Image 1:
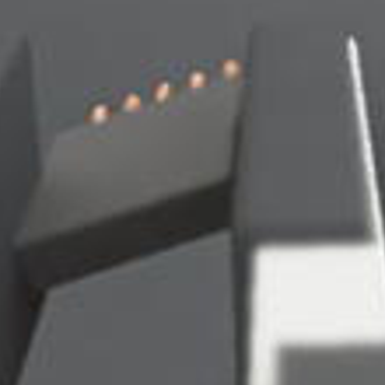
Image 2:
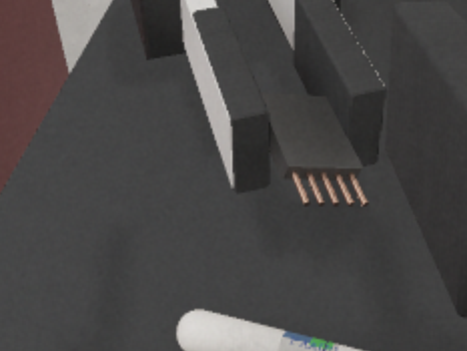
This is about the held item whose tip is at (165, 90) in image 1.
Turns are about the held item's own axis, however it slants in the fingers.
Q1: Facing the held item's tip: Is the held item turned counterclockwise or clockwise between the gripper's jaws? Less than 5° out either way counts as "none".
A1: clockwise
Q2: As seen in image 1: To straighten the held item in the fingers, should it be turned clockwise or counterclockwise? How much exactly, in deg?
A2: clockwise, 19°
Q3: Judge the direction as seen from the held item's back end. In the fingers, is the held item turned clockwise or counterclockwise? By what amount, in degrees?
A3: counterclockwise, 19°
